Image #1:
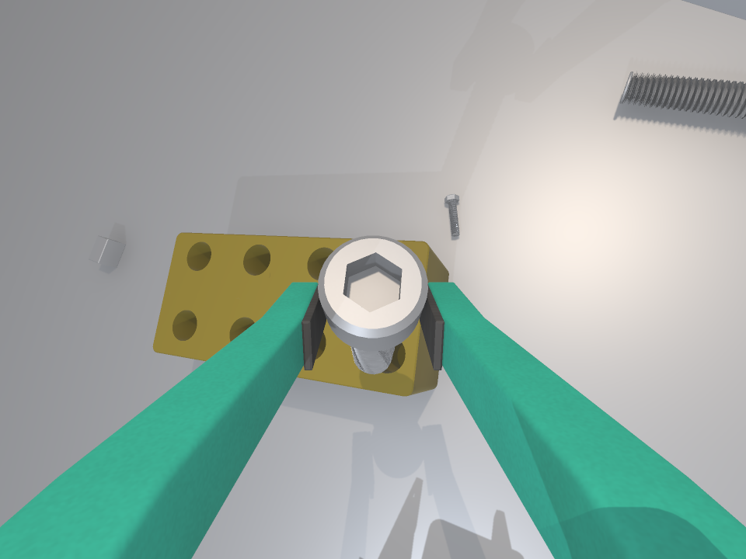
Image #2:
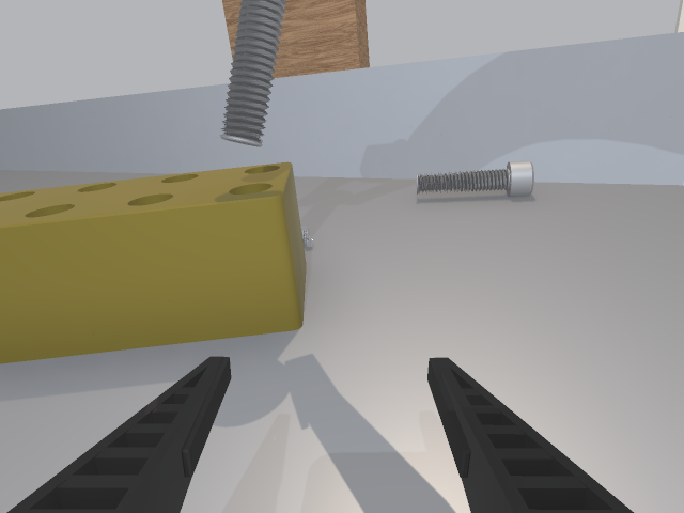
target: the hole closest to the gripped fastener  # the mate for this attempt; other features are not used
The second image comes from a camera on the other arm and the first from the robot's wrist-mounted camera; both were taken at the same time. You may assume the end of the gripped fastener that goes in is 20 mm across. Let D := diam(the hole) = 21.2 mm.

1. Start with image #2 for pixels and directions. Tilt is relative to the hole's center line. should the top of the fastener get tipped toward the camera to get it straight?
yes
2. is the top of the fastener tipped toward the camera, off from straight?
no
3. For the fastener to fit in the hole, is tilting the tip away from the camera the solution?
Yes
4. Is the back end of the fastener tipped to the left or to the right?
right
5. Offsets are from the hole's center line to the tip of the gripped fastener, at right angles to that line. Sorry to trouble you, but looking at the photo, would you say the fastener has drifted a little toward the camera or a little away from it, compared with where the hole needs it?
toward
